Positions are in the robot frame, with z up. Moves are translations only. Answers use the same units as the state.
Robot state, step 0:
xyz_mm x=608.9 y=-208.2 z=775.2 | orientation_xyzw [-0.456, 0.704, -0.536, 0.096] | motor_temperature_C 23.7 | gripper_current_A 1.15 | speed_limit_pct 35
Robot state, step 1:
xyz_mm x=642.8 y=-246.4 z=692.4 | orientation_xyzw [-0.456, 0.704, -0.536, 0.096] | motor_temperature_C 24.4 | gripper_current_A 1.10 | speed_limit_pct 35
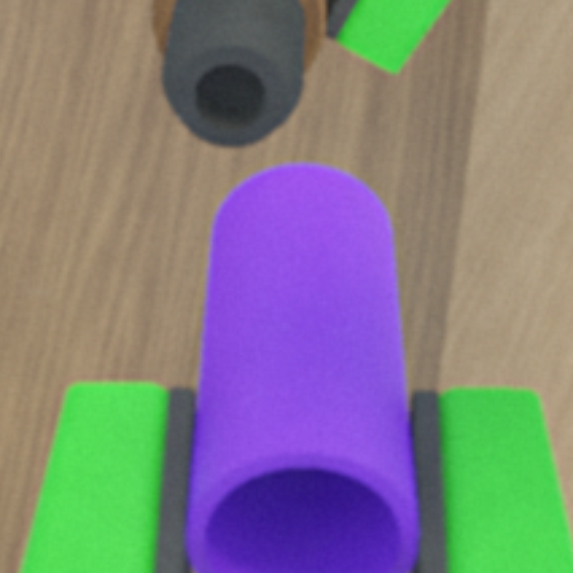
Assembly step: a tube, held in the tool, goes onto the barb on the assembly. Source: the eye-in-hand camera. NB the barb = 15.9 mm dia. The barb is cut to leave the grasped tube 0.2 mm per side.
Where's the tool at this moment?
x=642.8 y=-246.4 z=692.4
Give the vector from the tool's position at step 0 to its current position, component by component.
x=33.9 y=-38.2 z=-82.8
